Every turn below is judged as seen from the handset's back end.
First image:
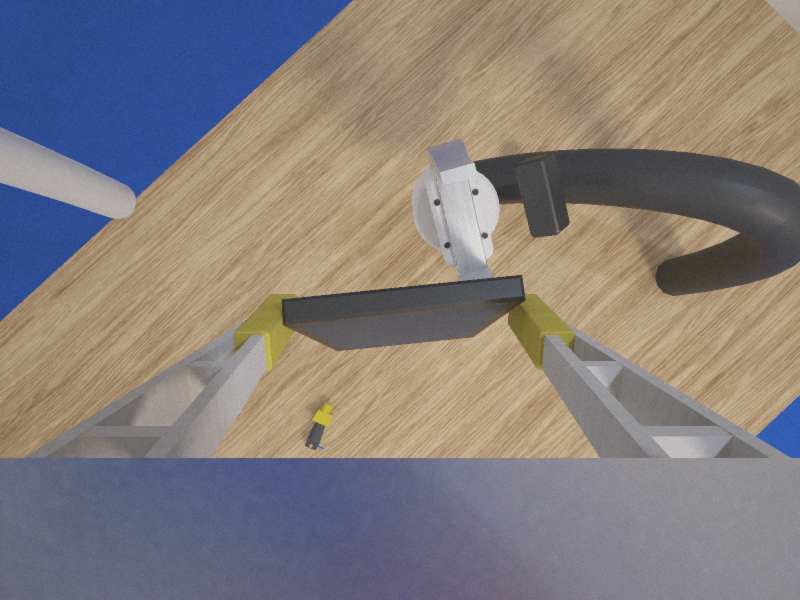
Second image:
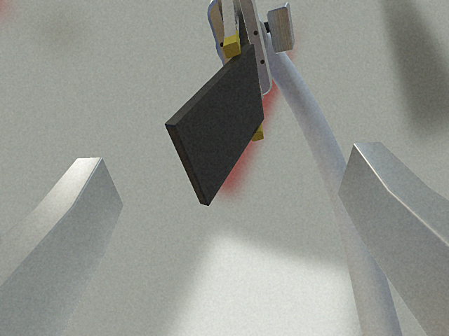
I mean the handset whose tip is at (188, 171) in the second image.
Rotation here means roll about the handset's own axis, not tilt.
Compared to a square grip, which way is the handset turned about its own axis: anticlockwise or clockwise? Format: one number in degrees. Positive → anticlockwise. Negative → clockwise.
6
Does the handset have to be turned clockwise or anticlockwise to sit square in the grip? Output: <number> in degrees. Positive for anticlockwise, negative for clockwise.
-6
